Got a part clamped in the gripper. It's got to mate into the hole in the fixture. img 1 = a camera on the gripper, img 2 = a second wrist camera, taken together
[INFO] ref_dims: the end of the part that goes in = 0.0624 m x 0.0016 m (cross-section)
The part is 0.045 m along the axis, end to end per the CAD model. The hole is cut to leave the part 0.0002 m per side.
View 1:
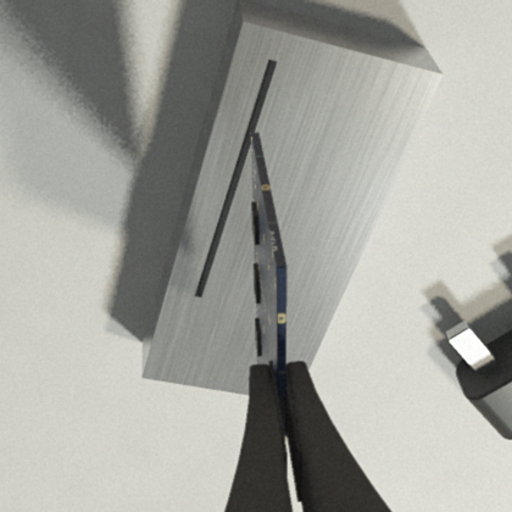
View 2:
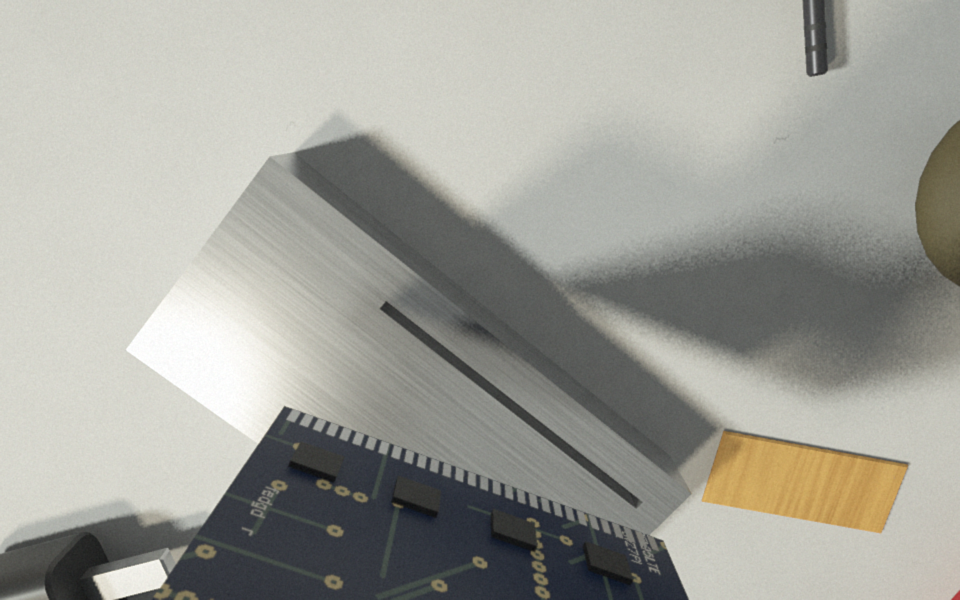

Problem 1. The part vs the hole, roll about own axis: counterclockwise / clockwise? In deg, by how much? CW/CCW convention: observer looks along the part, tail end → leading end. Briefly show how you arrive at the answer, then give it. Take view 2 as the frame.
Across its leading end, its midline runs from (289, 412) to (654, 541)
Matched to the hole, that would run from (319, 360) to (621, 586)
So it's rolled about 18° counterclockwise
Final answer: Counterclockwise, 18°
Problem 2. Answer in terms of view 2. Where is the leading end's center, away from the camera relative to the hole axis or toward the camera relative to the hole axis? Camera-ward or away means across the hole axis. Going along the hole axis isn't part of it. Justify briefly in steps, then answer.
View 2: leading end at (477, 478), hole at (516, 409)
View 1: leading end at (258, 267), hole at (231, 190)
Let g be the gap along the axis, d the offset away from view 2's camera, and s the offset to the right in view 2
s ≈ -7.2 mm
In view 2 it looks 9.7 mm out along the axis: 0.41 g + 0.91 d + 0.06 s = 9.7
In view 1 it looks 16.8 mm out along the axis: 0.49 g - 0.3 d - 0.81 s = 16.8
Solving: g = 22.9 mm, d = 0.8 mm
Final answer: Away
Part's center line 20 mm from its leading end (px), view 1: (267, 324)
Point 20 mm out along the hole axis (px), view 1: (238, 237)
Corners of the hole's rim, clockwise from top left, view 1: (267, 62), (276, 64), (202, 295), (195, 294)
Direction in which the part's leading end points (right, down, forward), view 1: [-0.06, -0.66, 0.75]
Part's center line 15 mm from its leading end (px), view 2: (476, 536)
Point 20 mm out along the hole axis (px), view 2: (523, 462)
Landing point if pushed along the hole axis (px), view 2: (477, 416)
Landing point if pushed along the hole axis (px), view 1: (249, 212)
